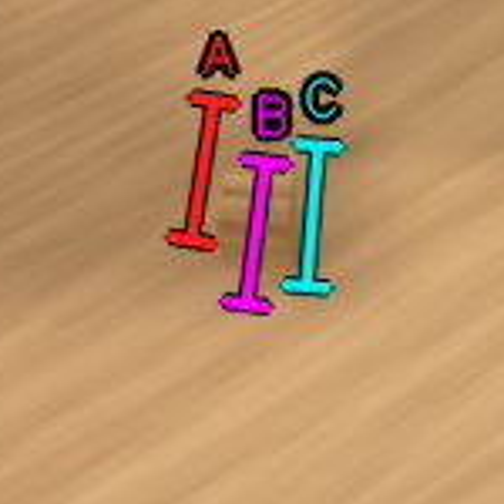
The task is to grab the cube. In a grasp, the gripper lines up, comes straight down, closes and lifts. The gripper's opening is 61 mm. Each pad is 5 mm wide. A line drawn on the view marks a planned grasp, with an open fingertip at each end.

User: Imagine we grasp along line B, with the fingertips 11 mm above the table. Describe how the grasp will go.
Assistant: It's held firmly, and lifts cleanly.
